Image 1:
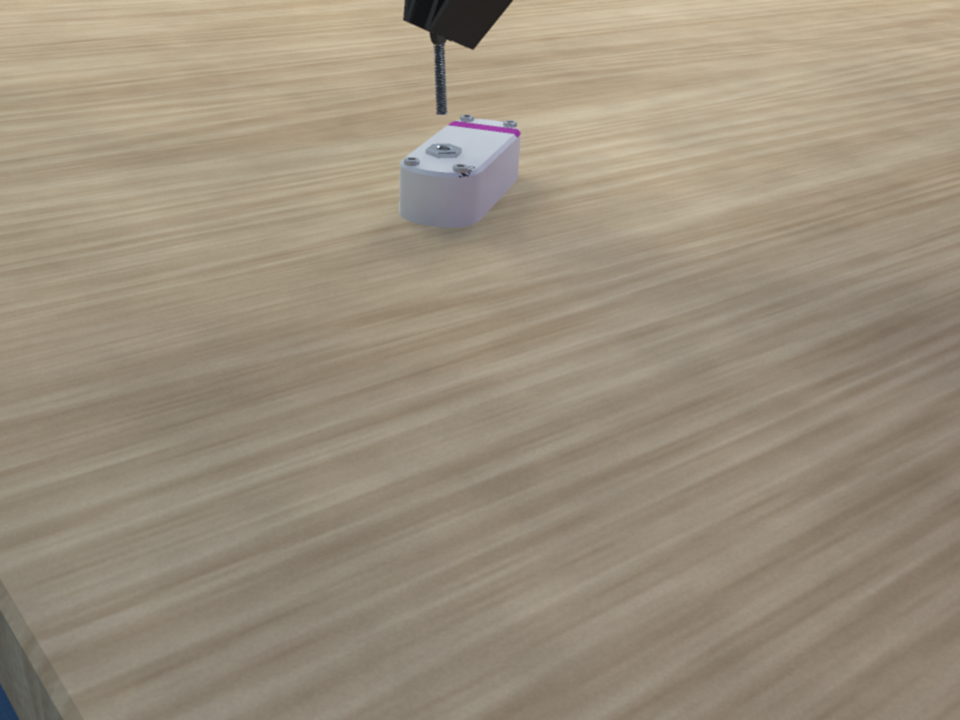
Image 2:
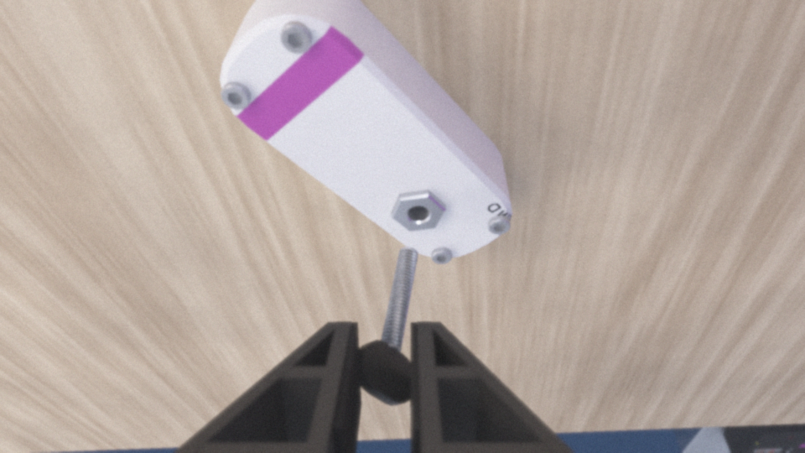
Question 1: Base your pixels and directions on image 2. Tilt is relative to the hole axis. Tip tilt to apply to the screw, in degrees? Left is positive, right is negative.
+9°
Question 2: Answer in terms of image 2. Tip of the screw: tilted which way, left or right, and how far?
9° to the right
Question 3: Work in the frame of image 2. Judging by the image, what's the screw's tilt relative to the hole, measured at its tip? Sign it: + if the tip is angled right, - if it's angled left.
9°
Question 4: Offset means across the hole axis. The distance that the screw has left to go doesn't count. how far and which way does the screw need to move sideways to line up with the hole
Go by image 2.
2 mm right
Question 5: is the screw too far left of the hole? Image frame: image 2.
yes
